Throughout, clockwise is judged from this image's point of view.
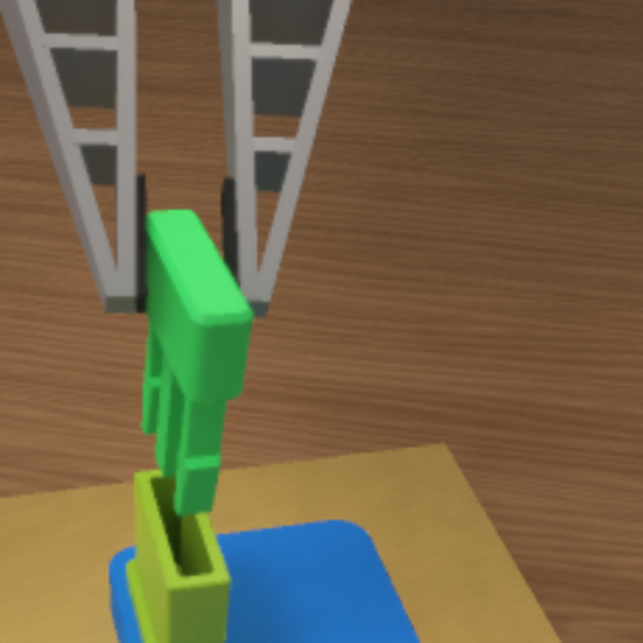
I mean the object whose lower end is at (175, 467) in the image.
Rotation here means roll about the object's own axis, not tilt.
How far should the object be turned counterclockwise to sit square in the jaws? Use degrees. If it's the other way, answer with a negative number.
-12
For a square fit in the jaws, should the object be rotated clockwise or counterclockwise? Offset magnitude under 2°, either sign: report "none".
clockwise
